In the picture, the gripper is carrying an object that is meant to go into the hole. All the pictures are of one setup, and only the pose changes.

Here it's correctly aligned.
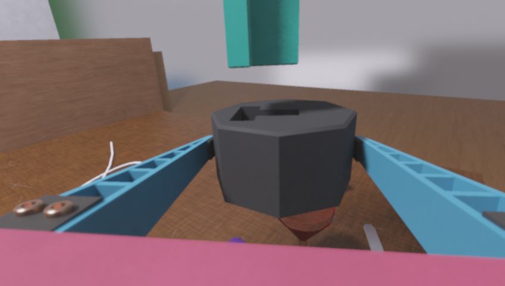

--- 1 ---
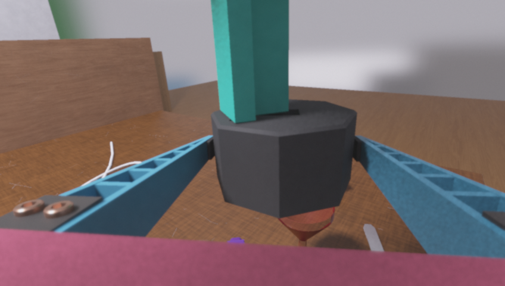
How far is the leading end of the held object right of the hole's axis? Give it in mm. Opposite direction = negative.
-5.9
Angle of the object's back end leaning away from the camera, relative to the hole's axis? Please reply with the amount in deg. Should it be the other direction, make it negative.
0
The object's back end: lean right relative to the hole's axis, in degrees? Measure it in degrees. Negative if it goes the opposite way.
0
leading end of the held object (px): [256, 113]

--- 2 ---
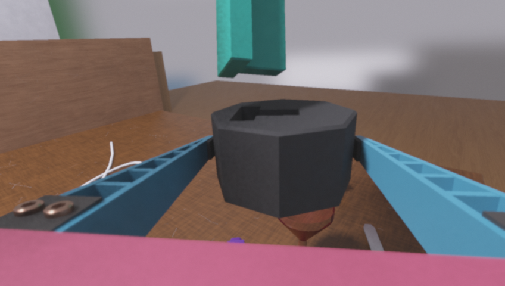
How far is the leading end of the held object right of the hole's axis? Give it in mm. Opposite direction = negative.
-6.6
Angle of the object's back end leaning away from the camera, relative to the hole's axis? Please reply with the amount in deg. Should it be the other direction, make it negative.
+20
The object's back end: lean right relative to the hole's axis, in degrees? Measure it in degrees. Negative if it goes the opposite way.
+1
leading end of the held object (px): [253, 71]

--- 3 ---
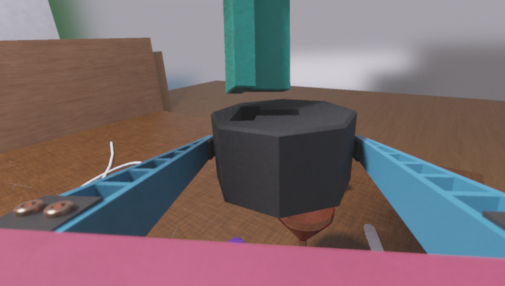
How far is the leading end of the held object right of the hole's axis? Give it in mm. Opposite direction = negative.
-4.1
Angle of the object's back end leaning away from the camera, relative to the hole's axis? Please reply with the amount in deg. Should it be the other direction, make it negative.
+14
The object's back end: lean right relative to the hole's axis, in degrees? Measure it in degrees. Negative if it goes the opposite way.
+1
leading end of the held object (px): [258, 91]

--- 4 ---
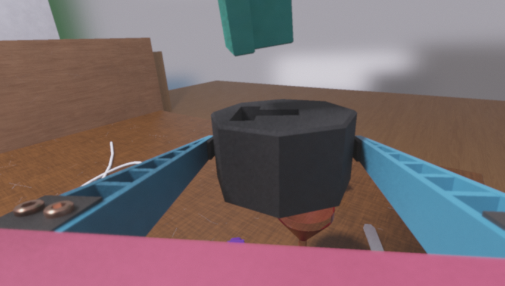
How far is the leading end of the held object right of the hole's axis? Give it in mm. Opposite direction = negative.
-2.7
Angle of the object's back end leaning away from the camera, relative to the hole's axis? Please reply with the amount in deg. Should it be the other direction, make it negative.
-10
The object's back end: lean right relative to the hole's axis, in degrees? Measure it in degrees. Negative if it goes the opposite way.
-5
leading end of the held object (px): [260, 46]
